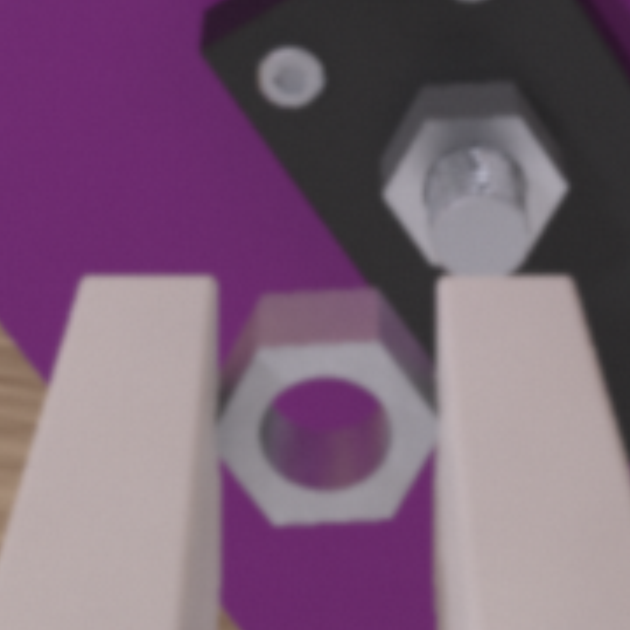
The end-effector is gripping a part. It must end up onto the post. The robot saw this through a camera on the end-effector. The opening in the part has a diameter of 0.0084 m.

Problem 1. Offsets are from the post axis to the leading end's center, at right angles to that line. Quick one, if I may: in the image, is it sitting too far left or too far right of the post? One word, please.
left
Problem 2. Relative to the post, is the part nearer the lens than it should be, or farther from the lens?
Nearer
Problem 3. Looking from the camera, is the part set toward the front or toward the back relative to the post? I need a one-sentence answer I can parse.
It is set toward the front.
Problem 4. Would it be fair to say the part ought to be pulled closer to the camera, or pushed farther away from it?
pushed
